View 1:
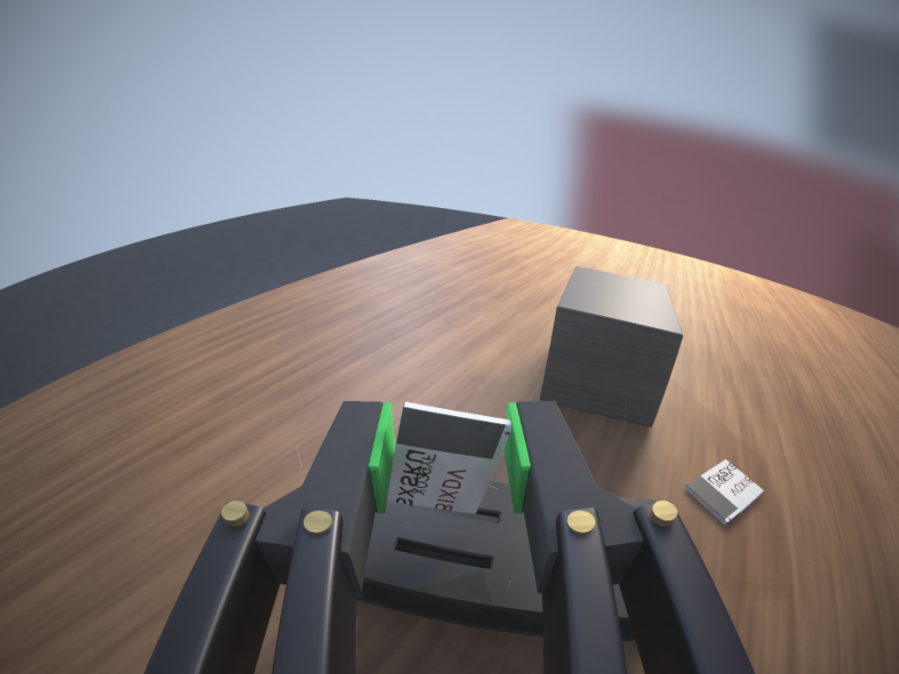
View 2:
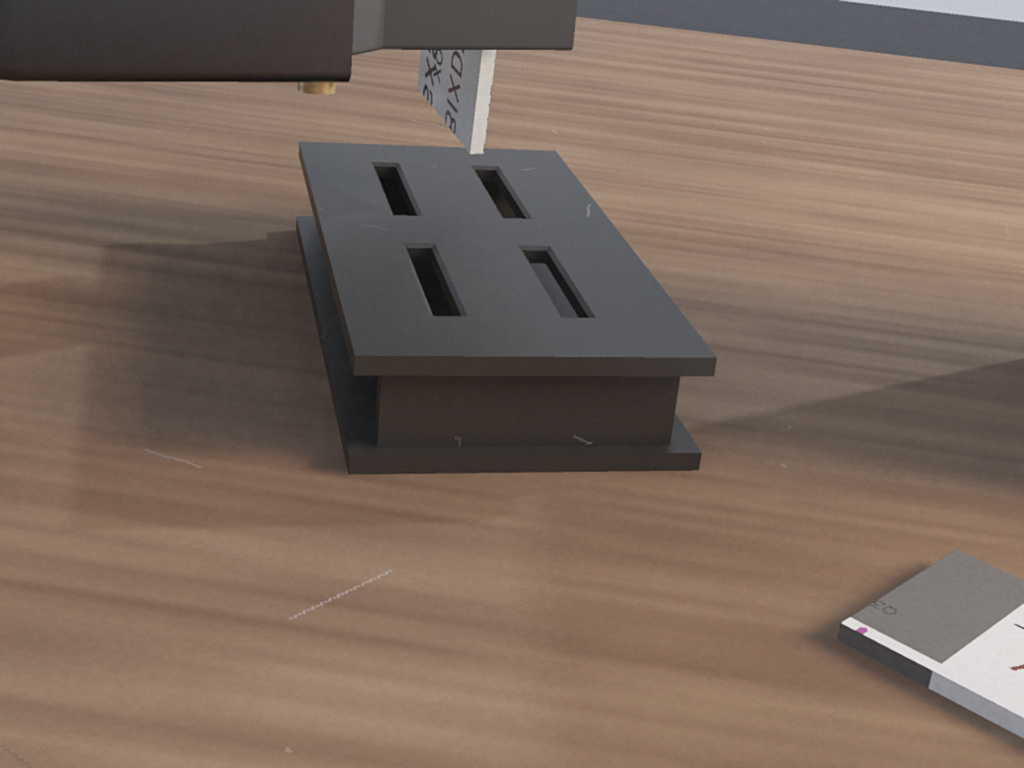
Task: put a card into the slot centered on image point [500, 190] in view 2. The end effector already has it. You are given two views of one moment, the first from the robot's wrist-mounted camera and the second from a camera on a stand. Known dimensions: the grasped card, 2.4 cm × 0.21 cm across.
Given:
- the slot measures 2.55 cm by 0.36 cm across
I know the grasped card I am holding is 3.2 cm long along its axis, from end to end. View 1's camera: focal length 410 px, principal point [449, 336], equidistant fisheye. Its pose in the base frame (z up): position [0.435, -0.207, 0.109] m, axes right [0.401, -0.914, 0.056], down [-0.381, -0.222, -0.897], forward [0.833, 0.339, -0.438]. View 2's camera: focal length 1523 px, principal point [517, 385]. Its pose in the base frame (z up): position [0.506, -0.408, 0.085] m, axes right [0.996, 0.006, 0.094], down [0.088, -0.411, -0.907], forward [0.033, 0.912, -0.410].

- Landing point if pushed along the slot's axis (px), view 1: [430, 526]
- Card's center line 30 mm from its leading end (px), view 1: [457, 421]

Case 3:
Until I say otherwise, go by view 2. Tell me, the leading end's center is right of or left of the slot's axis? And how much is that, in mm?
Left, 9 mm

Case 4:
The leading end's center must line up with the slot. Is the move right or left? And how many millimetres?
Right, 9 mm
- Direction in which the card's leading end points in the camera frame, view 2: [-0.13, 0.83, 0.55]

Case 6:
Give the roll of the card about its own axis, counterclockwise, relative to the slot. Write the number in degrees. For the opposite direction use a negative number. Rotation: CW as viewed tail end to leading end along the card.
11.8
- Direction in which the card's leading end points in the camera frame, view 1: [-0.22, 0.86, 0.46]

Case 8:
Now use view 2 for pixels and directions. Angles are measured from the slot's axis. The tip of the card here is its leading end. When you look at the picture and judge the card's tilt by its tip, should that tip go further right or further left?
The tip should go further right.

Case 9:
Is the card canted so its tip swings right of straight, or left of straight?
Left
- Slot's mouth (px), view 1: [455, 509]
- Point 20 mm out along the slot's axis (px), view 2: [512, 62]
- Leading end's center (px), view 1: [430, 505]
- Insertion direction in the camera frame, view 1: [-0.06, 0.90, 0.44]
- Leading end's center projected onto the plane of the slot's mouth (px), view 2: [444, 178]
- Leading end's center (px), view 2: [448, 120]
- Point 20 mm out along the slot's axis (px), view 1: [460, 460]

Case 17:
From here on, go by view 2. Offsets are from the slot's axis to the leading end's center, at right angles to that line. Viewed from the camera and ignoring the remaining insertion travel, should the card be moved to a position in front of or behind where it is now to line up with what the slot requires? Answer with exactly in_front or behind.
in_front

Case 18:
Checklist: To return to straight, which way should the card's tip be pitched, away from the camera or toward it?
The tip should be pitched 9.4° toward the camera.

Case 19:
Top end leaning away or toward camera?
toward
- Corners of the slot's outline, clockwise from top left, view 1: [414, 496], [499, 512], [497, 521], [410, 505]
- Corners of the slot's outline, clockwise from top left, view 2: [474, 166], [496, 166], [528, 217], [504, 217]
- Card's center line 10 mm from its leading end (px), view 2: [455, 59]
